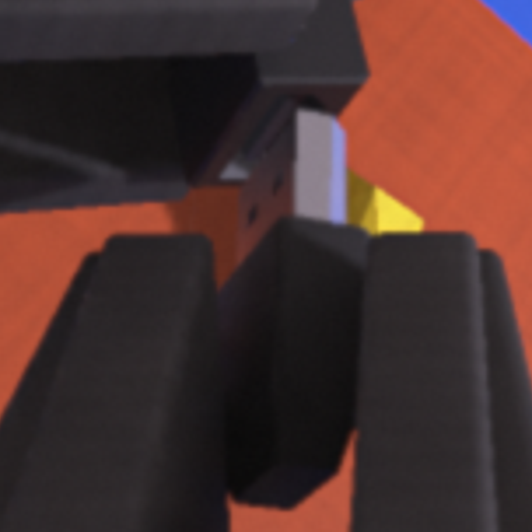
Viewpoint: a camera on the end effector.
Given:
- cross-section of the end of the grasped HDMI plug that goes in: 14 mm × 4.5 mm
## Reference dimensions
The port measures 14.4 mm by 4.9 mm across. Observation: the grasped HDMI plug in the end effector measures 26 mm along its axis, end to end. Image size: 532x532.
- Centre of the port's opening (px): [276, 137]
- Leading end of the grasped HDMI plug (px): [295, 153]
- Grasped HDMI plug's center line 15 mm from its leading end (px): [289, 336]
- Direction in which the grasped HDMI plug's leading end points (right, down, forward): [0.00, -0.89, 0.46]
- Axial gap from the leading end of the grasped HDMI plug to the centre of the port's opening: 2.9 mm
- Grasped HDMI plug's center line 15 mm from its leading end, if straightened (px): [337, 336]
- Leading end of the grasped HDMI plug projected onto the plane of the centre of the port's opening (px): [287, 120]
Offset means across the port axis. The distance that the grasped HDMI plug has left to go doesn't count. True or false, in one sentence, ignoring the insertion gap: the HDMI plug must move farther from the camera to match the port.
True, it must move farther from the camera.
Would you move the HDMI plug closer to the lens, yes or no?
No
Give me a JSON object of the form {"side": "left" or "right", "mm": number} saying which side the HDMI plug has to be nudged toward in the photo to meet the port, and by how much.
{"side": "left", "mm": 1.2}
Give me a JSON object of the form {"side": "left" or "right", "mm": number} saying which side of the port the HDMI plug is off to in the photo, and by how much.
{"side": "right", "mm": 1.2}
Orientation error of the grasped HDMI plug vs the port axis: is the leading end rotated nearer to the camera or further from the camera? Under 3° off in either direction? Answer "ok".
Further
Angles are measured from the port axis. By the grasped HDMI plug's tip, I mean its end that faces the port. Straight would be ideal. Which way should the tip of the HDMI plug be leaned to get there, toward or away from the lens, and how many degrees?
Toward the lens, 5°
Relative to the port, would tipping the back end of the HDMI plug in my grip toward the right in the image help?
Yes
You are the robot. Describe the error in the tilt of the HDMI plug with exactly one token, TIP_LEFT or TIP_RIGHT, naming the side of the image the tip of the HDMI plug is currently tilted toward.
TIP_RIGHT
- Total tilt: 14°
